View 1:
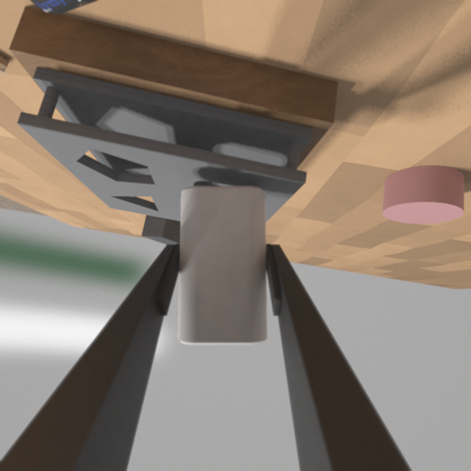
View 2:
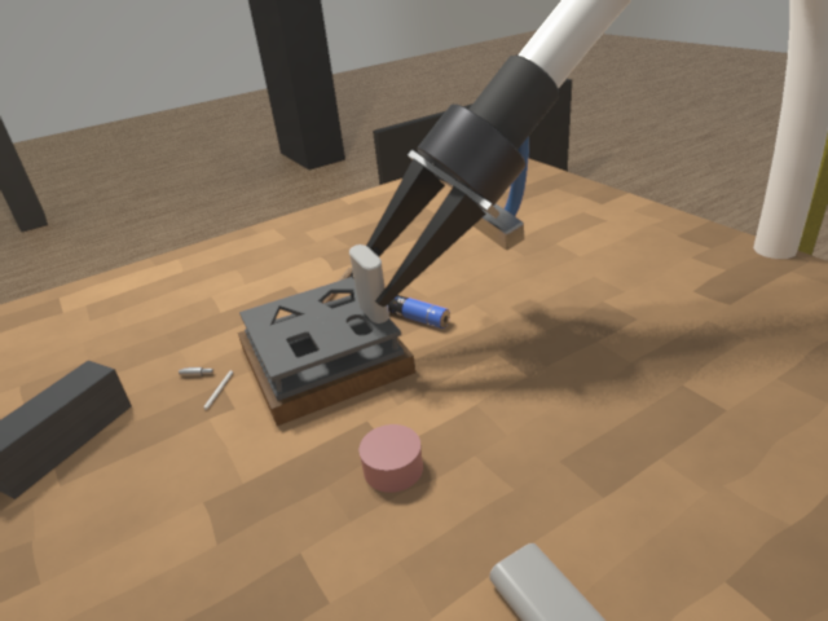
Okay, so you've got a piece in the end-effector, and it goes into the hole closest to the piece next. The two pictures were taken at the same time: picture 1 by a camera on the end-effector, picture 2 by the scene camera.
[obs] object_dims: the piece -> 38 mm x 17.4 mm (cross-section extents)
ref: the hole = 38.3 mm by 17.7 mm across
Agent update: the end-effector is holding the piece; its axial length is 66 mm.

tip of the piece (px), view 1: [223, 190]
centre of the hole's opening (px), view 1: [230, 191]
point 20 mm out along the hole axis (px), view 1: [223, 229]
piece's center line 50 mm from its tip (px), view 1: [222, 303]
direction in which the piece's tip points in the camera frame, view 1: [0.00, -0.99, 0.11]
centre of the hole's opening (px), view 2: [359, 324]
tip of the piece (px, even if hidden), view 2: [374, 311]
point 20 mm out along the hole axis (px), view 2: [356, 306]
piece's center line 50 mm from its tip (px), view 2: [367, 269]
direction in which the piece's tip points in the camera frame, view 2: [0.07, 0.72, 0.69]
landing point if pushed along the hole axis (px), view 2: [374, 316]
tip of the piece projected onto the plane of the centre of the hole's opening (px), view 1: [225, 177]
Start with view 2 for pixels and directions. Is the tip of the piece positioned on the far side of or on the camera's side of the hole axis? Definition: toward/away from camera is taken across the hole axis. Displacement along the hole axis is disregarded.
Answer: far side
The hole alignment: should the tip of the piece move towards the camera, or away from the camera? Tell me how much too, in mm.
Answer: towards, 8.9 mm
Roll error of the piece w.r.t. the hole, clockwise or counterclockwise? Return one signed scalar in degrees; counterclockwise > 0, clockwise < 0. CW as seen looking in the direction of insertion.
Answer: 7
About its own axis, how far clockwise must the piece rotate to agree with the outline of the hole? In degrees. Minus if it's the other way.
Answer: 7
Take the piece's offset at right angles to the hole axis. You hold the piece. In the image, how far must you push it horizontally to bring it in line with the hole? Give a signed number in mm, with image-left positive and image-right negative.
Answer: +15.2 mm
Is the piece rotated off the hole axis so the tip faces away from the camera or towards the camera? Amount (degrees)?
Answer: away, 11°
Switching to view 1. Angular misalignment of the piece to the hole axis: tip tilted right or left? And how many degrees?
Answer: left, 10°
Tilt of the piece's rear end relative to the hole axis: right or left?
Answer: right
